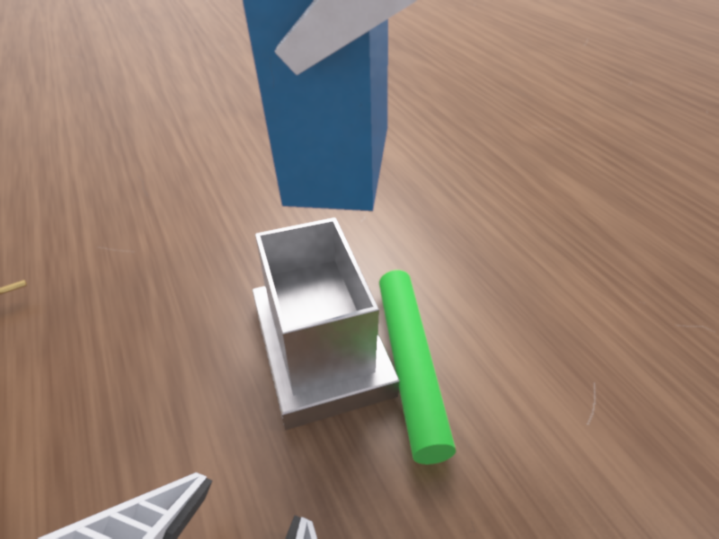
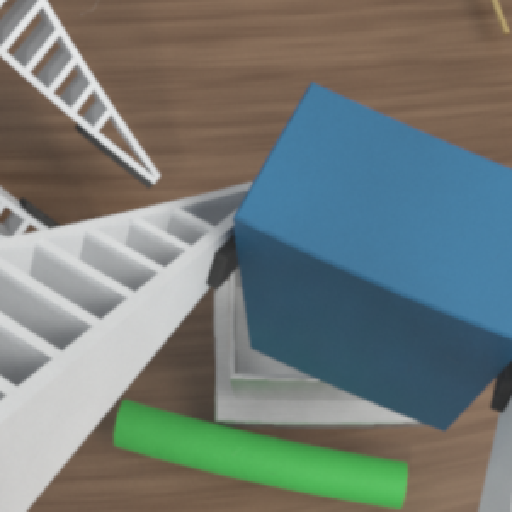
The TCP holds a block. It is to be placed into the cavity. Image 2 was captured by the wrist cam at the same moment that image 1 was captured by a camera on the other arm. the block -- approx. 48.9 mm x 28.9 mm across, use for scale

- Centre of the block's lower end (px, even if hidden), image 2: (368, 341)
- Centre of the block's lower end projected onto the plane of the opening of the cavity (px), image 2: (354, 369)
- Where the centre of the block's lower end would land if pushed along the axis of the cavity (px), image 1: (341, 248)
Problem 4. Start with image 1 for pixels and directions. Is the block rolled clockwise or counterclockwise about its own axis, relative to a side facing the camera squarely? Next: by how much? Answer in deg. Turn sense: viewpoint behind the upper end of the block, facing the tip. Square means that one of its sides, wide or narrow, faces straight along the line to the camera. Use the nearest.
Clockwise, 12 degrees
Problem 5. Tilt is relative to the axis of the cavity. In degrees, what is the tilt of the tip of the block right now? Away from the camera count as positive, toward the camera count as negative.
+2°
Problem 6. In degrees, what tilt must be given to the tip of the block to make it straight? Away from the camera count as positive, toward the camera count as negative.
-2°
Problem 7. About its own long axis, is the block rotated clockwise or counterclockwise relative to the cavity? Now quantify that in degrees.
Clockwise, 26 degrees
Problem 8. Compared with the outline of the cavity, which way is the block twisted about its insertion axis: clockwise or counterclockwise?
It's twisted clockwise.
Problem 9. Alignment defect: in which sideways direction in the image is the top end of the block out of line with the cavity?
Left
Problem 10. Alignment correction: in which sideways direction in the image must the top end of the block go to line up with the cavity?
Right
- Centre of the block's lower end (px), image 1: (339, 165)
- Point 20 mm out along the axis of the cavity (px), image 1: (308, 228)
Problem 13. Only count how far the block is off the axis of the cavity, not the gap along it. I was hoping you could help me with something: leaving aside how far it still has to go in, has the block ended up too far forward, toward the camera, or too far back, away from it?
back
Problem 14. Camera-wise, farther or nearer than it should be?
Farther
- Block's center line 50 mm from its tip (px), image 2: (389, 275)
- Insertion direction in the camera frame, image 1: [0.00, 0.72, 0.70]
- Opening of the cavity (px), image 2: (325, 321)
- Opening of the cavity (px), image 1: (312, 268)
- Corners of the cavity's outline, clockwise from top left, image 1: (259, 235), (333, 220), (373, 306), (285, 328)
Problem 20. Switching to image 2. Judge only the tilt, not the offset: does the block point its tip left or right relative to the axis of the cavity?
Right
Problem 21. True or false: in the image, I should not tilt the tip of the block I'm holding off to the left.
False
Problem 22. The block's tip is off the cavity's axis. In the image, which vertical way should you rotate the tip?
Up
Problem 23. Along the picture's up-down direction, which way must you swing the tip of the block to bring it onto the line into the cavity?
Upward
